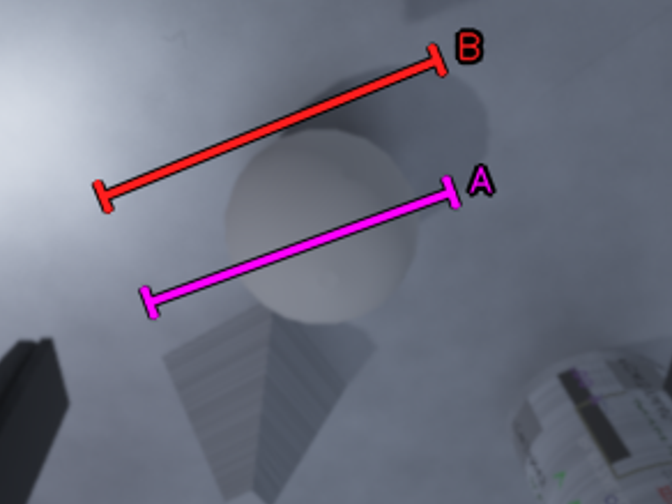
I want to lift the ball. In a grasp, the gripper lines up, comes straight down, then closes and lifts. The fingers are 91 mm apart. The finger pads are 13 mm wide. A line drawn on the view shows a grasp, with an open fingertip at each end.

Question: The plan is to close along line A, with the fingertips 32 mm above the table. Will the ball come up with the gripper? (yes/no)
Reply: yes
